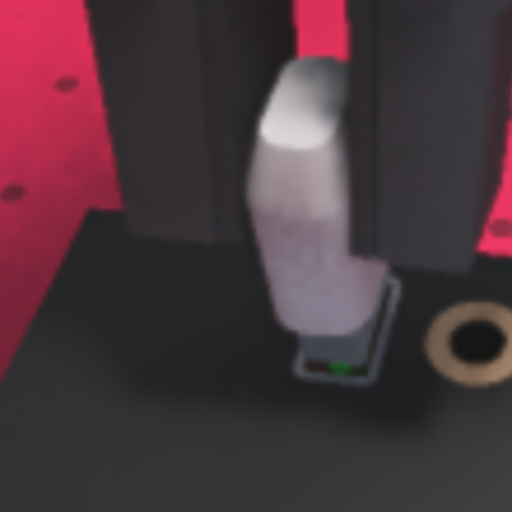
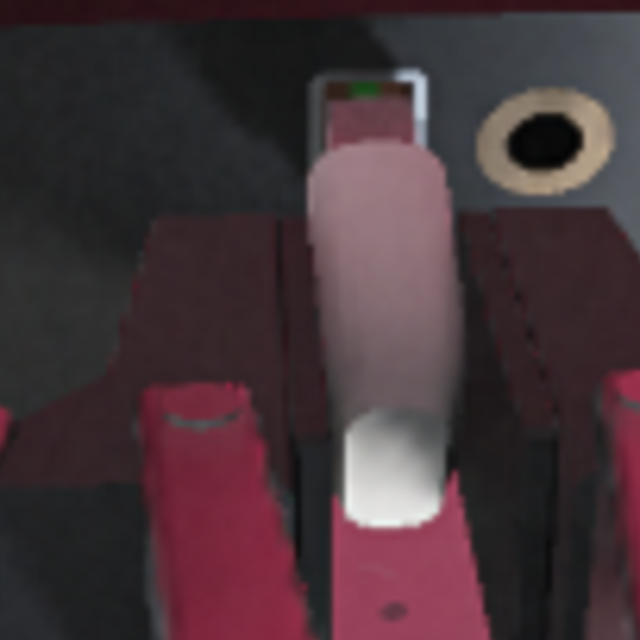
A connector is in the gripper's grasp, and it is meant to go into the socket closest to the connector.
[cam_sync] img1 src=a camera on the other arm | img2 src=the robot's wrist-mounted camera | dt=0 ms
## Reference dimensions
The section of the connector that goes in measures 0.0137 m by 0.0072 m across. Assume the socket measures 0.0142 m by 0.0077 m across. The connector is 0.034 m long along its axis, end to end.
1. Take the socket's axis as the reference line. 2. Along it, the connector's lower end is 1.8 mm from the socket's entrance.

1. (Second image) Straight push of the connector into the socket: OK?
Yes. It's lined up and straight, so slide it straight in.
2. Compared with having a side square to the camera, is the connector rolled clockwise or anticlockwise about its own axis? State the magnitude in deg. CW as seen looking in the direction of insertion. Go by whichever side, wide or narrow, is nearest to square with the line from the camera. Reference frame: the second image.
5.2° clockwise
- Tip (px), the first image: (347, 316)
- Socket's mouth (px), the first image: (348, 326)
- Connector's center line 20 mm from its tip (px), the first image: (326, 198)
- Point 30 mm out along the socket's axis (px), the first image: (317, 142)
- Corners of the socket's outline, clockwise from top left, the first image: (332, 276), (393, 284), (366, 379), (301, 370)
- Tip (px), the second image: (367, 159)
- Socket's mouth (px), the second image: (366, 146)
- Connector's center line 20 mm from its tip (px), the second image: (383, 330)
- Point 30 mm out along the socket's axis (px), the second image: (392, 411)
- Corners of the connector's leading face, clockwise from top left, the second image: (325, 97), (413, 95), (407, 217), (324, 219)
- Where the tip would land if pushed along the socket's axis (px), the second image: (366, 145)
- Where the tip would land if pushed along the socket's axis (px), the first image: (348, 325)
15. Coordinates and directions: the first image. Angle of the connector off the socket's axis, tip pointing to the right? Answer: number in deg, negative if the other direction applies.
0.3
